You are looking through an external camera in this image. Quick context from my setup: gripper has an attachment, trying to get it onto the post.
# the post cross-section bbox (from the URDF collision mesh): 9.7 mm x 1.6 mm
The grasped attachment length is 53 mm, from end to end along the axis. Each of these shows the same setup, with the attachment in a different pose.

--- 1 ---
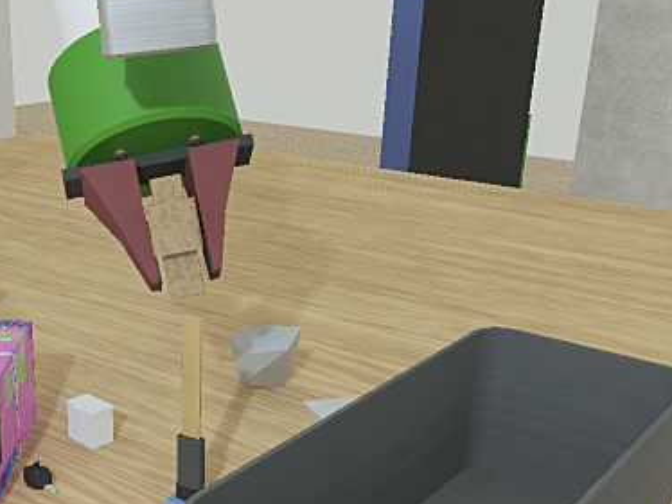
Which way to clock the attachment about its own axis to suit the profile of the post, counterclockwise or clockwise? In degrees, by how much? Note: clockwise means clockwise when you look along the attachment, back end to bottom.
29.6° clockwise

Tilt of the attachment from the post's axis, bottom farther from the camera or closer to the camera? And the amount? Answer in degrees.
11.5° closer
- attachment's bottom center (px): (187, 295)
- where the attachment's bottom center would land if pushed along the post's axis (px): (187, 314)
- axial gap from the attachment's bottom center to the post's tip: 0.009 m

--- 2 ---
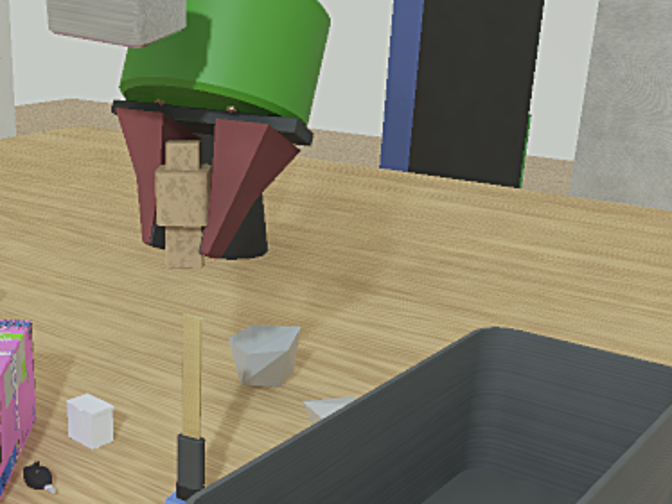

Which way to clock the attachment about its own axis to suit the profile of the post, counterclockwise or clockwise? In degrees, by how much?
21.1° clockwise

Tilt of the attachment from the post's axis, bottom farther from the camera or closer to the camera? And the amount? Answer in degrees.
1.1° closer
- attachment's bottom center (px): (185, 266)
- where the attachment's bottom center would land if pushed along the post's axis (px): (185, 321)
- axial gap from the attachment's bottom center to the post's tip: 0.025 m

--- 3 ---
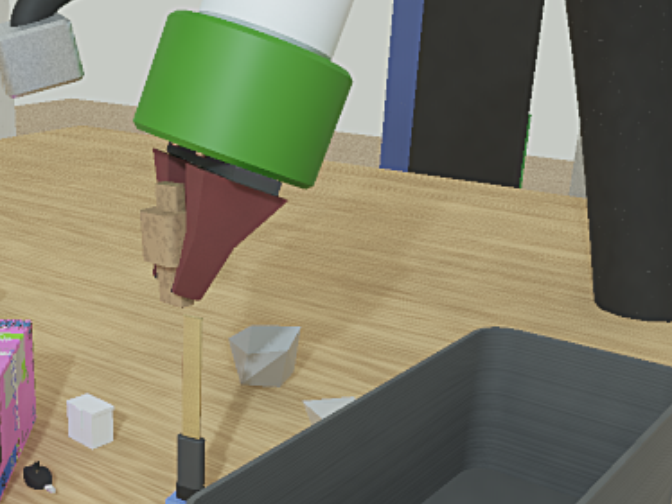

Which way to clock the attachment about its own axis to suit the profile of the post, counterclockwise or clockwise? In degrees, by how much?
19.6° counterclockwise

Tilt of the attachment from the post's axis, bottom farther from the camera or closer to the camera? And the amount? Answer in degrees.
1.4° closer
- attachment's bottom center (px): (177, 303)
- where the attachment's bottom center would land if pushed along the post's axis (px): (177, 316)
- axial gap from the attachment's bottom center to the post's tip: 0.006 m

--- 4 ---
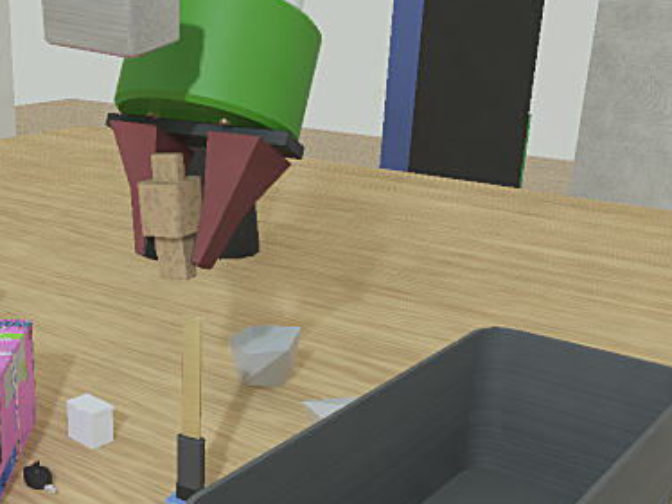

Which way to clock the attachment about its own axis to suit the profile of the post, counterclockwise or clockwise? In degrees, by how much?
9.3° counterclockwise

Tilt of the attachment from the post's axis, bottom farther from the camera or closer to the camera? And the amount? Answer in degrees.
3.2° closer
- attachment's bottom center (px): (178, 276)
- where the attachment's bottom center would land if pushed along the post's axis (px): (177, 318)
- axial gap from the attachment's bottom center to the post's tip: 0.019 m

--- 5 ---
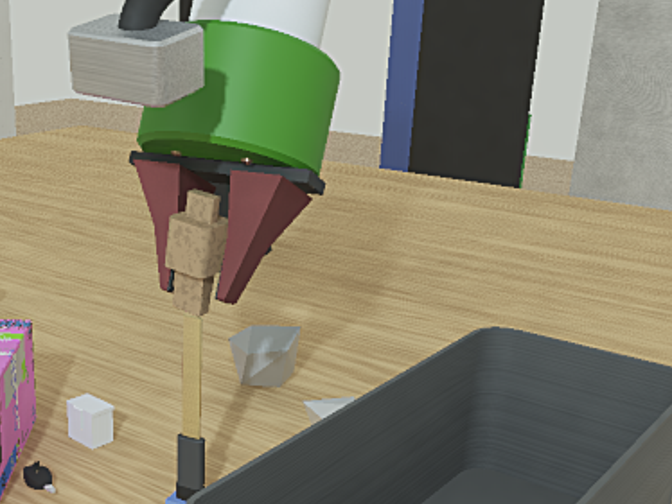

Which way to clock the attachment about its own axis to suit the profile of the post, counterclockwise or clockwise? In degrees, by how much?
7.1° counterclockwise

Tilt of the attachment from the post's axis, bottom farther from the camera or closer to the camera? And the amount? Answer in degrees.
2.9° farther
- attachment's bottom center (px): (190, 309)
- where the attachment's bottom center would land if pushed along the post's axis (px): (190, 315)
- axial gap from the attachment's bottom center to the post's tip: 0.003 m

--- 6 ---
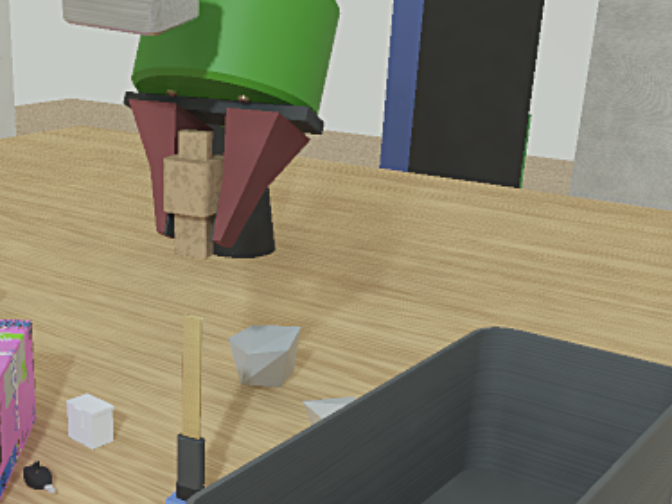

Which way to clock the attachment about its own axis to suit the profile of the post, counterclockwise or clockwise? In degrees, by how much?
0.0°

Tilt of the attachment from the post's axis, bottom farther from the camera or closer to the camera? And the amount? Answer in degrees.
0.0°
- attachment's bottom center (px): (193, 254)
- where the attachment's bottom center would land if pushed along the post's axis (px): (192, 316)
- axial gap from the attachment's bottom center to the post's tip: 0.028 m

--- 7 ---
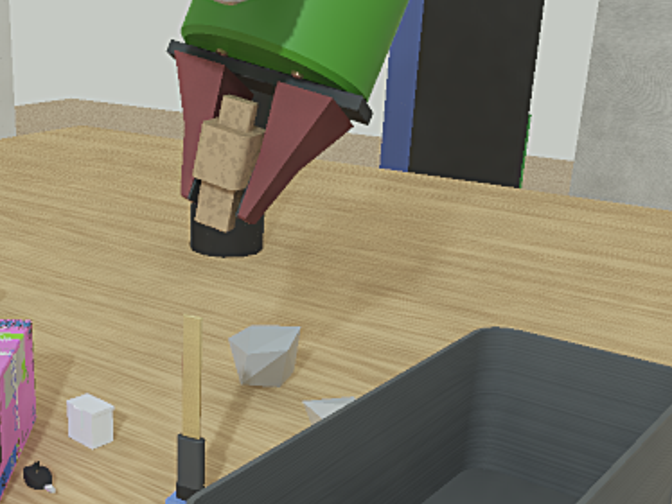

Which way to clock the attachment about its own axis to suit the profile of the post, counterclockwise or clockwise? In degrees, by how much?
0.0°

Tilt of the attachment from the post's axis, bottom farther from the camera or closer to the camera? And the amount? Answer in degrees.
5.3° farther
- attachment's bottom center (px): (214, 224)
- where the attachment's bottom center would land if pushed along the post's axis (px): (211, 324)
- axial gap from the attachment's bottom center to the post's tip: 0.045 m

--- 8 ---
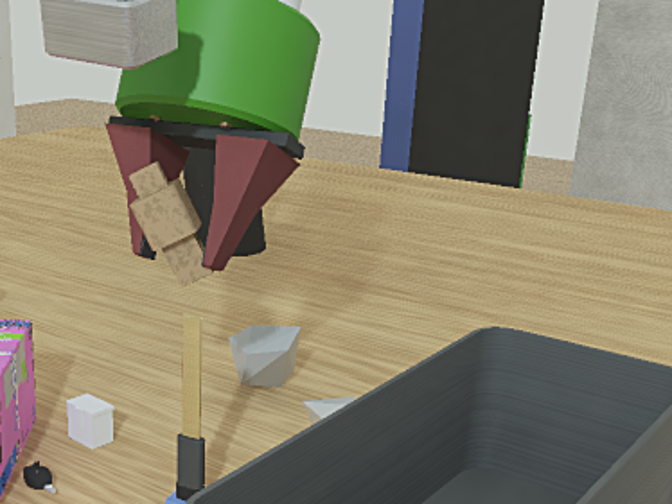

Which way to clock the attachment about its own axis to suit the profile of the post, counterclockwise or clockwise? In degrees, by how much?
21.3° clockwise

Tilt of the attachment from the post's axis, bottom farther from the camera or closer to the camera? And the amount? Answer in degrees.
6.7° closer
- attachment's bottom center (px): (198, 278)
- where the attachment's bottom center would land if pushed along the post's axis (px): (197, 317)
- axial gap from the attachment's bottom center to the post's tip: 0.018 m
